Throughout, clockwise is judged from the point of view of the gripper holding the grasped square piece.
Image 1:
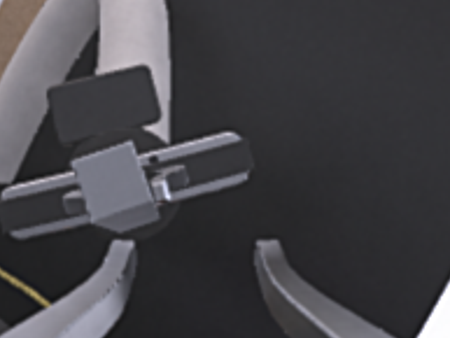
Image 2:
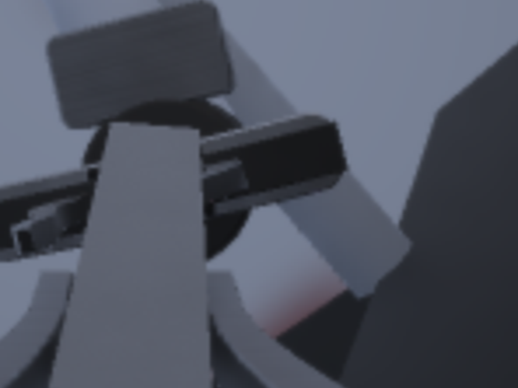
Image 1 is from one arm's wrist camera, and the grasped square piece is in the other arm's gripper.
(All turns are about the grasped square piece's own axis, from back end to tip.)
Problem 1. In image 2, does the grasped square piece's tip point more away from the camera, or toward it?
away
